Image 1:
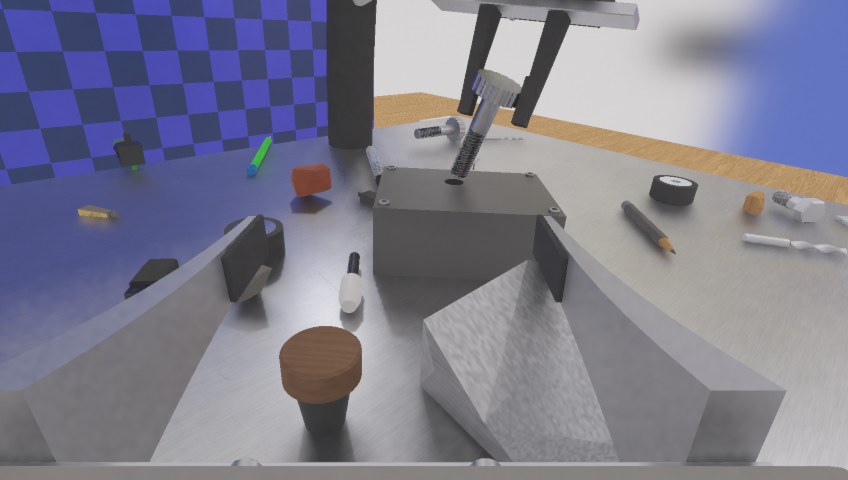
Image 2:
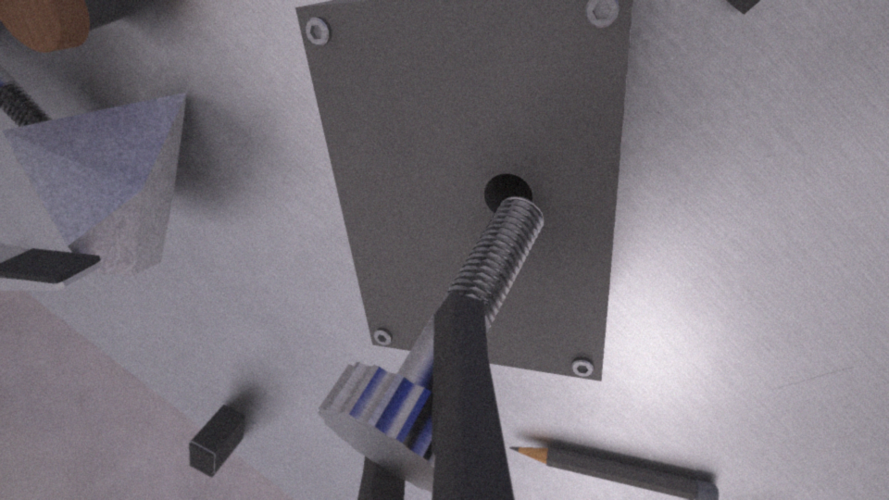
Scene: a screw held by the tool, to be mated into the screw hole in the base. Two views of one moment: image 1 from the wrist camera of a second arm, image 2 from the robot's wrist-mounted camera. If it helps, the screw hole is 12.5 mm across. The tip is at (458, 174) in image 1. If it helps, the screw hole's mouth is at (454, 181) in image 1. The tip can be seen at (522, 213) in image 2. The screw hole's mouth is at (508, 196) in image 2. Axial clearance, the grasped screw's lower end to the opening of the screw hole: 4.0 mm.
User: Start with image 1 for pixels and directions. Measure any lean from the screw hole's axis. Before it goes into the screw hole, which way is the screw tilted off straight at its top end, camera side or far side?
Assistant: Camera side
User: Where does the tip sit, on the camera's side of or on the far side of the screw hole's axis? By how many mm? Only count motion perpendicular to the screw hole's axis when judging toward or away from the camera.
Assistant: Far side, 4.6 mm
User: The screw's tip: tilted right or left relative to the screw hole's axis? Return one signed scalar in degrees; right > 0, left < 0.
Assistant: -18
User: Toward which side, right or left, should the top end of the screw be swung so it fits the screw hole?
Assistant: left
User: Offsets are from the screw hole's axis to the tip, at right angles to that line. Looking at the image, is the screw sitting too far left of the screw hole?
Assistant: No
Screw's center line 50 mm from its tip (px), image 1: (490, 103)
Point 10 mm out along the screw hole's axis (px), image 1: (455, 166)
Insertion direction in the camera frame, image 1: [-0.05, 0.90, 0.44]
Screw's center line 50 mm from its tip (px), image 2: (423, 387)
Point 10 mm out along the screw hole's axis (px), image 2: (498, 214)
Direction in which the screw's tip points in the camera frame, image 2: [0.46, -0.70, 0.54]
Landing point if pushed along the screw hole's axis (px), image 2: (525, 206)
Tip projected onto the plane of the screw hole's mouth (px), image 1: (457, 179)
